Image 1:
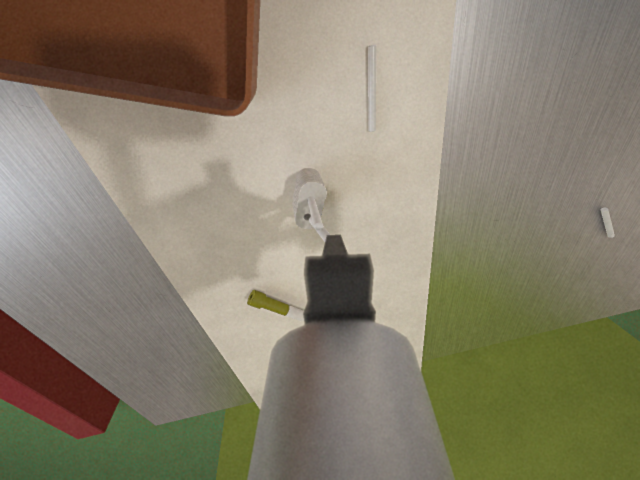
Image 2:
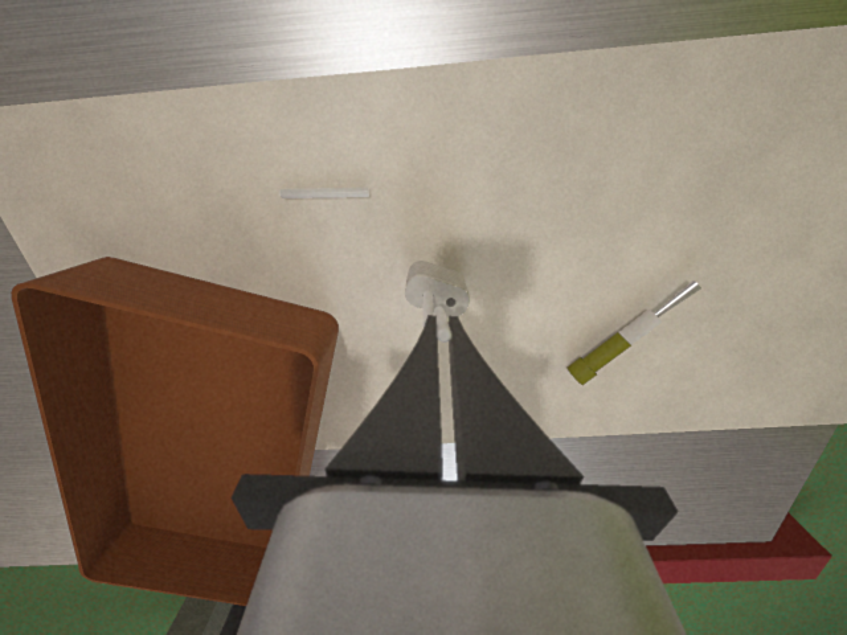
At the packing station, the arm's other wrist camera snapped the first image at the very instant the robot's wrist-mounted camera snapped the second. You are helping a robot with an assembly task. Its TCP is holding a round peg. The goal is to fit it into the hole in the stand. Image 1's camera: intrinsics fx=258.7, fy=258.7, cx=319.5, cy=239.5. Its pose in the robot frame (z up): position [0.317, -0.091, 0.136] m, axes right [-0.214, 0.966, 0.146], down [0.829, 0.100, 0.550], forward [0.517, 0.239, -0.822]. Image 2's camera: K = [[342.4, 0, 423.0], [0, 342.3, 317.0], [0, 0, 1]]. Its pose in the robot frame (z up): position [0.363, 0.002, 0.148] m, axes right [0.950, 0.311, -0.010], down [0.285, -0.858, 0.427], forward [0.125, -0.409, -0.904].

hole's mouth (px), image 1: x=307, y=217
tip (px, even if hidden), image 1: x=312, y=219
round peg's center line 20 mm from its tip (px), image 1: x=325, y=235
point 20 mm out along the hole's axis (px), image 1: x=311, y=232
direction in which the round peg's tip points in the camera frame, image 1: [-0.37, -0.50, 0.78]
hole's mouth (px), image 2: x=450, y=302
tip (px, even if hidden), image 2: x=439, y=310
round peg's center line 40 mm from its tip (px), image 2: x=443, y=331
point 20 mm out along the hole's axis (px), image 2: x=453, y=318
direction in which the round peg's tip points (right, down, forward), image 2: [0.00, -0.21, 0.98]
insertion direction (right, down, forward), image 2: [0.01, -0.43, 0.90]
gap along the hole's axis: 16 mm
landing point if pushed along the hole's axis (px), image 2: x=438, y=298
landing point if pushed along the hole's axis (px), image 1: x=309, y=207

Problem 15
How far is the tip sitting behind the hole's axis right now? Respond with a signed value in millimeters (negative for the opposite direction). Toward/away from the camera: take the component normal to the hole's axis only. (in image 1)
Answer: -6

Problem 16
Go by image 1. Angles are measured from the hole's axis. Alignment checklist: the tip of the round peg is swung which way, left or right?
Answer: left

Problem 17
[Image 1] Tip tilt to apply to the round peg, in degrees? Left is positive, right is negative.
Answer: -13°

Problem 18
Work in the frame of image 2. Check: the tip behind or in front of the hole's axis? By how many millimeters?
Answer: in front, 3 mm

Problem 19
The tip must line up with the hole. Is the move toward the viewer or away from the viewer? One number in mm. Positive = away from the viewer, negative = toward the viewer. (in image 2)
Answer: 3
